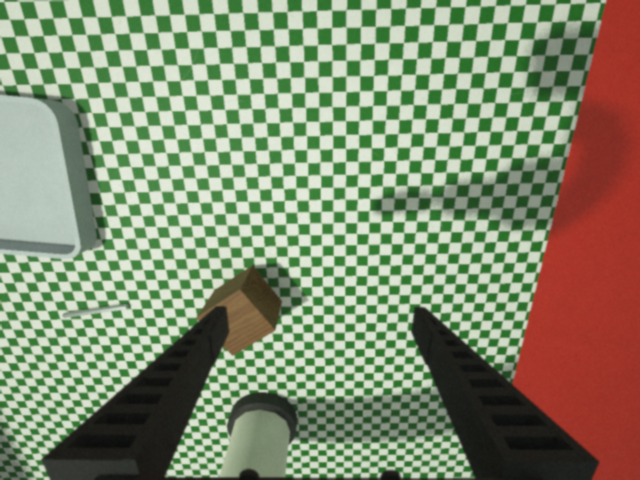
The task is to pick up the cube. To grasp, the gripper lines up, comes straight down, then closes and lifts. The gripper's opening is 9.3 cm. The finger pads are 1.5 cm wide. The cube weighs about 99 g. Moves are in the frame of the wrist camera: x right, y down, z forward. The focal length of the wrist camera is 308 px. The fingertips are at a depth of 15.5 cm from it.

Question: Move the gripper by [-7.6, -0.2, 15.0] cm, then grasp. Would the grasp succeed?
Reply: No
